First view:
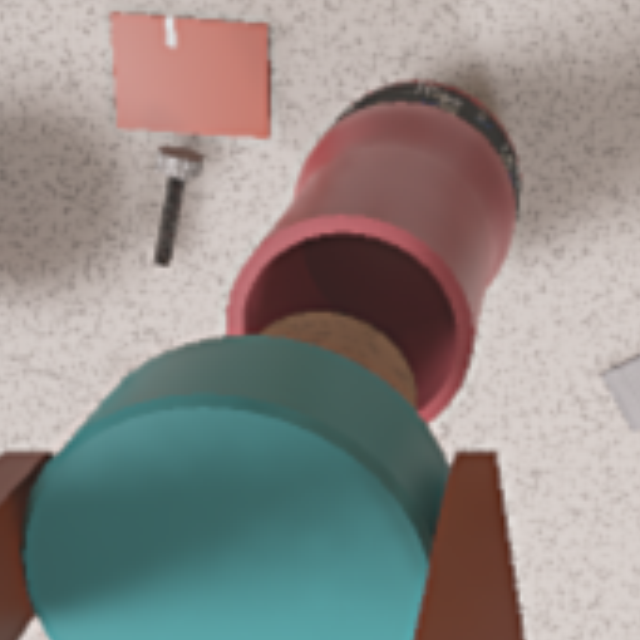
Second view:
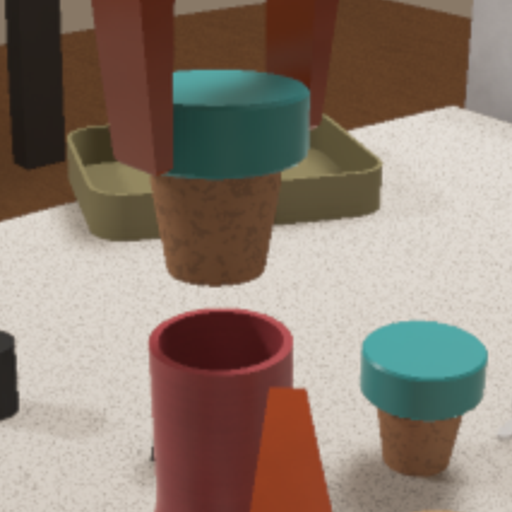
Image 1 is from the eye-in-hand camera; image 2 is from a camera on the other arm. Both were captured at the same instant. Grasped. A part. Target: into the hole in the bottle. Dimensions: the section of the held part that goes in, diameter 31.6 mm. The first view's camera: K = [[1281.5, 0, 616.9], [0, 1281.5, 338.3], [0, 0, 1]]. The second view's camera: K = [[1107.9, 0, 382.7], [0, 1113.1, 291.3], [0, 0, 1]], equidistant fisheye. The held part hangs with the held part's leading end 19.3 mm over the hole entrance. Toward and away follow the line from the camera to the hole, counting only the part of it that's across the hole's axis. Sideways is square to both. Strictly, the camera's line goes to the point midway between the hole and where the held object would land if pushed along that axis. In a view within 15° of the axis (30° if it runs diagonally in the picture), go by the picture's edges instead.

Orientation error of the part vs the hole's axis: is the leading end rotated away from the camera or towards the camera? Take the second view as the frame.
towards
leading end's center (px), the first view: (327,395)
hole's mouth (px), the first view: (350,334)
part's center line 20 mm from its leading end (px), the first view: (290,467)
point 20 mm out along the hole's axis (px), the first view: (325,388)
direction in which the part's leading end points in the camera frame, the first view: [0.01, -0.40, 0.92]
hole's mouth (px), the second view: (220,339)
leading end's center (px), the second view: (216,268)
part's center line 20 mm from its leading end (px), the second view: (215,190)
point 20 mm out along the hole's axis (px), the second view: (219,267)
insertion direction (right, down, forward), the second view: [-0.05, 0.90, 0.42]
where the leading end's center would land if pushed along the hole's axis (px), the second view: (217,337)
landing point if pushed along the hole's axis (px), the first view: (350,343)
